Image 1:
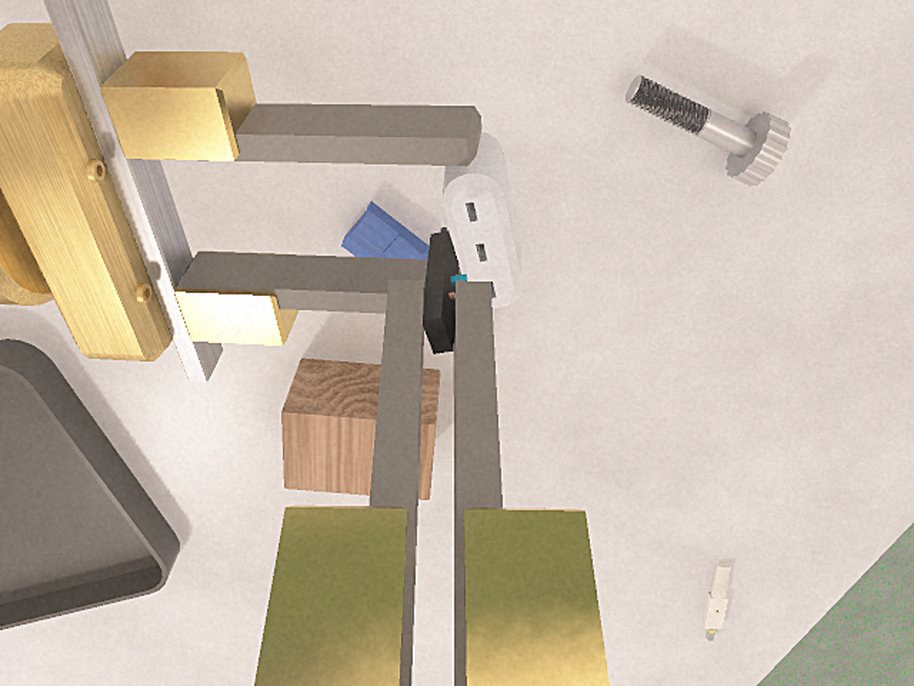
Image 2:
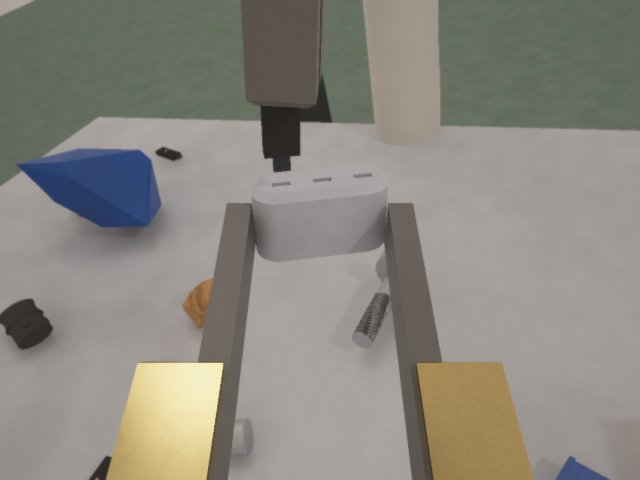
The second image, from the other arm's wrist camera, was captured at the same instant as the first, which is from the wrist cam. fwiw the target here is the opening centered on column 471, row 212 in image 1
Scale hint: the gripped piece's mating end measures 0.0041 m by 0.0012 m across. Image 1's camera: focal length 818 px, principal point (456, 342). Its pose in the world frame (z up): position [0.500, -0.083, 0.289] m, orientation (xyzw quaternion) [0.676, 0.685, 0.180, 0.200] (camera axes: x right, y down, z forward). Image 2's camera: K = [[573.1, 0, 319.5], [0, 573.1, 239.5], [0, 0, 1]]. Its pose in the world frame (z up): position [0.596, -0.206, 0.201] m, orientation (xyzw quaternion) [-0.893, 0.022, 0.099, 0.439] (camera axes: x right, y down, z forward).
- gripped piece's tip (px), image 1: (446, 235)
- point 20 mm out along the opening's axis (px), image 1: (469, 269)
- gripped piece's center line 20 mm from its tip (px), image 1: (440, 299)
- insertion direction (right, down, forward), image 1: [0.03, -0.66, 0.75]
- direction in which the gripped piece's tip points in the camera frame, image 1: [0.04, -0.69, 0.72]
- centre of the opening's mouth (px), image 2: (281, 184)
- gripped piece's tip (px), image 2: (281, 170)
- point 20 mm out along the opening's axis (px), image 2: (276, 110)
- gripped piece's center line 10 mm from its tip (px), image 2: (280, 132)
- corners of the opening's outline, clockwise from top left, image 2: (271, 183), (289, 181), (290, 184), (272, 186)
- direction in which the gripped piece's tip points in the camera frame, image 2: [-0.02, 0.78, 0.63]
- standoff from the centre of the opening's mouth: 0.0070 m
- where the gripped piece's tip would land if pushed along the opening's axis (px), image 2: (283, 195)
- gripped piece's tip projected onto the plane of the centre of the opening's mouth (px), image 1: (447, 216)
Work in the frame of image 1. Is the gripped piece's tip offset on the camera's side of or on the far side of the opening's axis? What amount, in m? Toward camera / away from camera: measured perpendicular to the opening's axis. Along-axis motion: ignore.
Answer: 0.0013 m to the far side
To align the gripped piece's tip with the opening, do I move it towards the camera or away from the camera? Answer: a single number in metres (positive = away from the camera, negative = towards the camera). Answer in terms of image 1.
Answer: -0.0013
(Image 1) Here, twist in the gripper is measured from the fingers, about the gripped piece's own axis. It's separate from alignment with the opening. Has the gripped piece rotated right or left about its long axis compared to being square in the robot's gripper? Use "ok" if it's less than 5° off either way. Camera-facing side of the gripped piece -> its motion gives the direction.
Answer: left
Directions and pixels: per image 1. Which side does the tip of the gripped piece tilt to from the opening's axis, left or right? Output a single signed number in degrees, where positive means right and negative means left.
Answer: 1
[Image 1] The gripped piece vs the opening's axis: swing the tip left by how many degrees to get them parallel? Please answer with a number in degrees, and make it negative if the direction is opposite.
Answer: 1
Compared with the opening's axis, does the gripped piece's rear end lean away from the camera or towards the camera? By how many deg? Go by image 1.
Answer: 2° away
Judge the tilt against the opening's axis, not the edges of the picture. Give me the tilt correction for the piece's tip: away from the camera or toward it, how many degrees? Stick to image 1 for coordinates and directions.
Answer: Away from the camera, 2°
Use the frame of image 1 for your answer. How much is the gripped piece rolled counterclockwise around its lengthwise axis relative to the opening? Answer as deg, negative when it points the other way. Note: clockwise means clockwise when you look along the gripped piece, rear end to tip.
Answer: 2
